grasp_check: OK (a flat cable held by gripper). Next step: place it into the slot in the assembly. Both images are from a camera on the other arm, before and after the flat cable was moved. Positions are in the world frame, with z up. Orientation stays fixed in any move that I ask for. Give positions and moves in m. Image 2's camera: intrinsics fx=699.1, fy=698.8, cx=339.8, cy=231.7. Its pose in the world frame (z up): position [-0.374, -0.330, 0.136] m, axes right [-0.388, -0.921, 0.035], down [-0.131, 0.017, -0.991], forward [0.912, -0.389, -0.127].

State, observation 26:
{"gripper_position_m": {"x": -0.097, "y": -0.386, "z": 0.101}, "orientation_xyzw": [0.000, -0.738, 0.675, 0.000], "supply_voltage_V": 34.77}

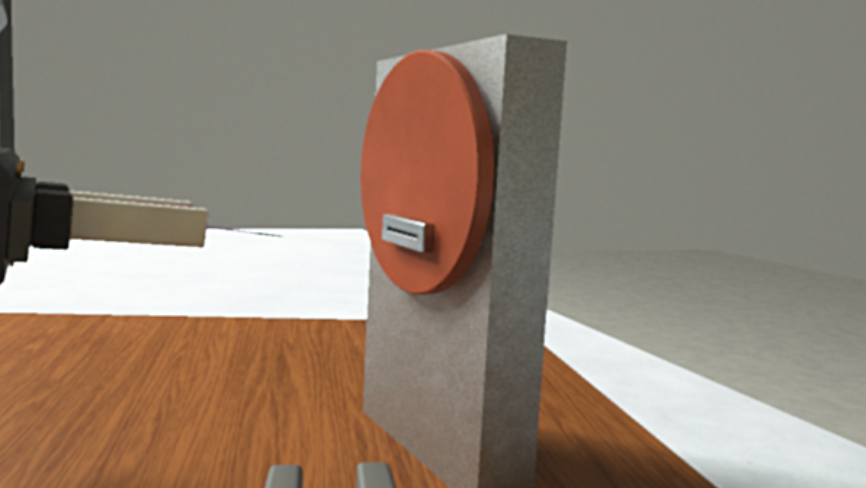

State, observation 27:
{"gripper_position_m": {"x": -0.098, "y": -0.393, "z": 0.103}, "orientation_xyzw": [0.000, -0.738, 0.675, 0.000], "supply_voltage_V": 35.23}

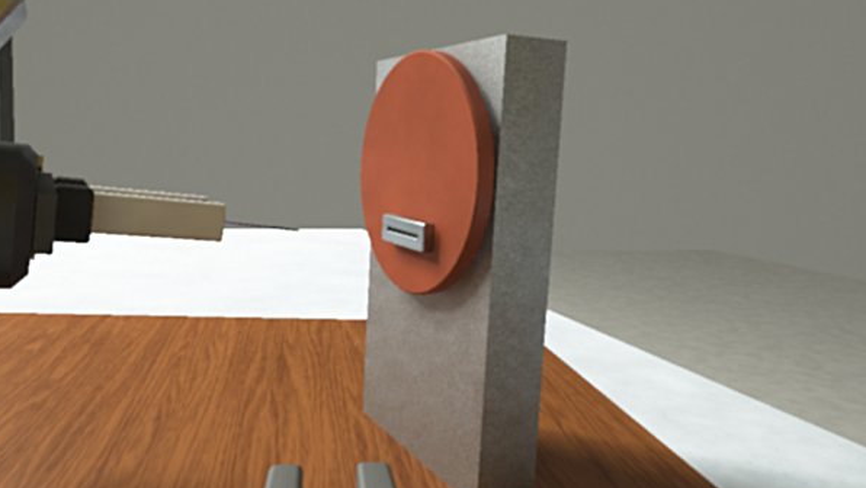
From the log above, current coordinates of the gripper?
{"x": -0.098, "y": -0.393, "z": 0.103}

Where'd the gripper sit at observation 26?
{"x": -0.097, "y": -0.386, "z": 0.101}
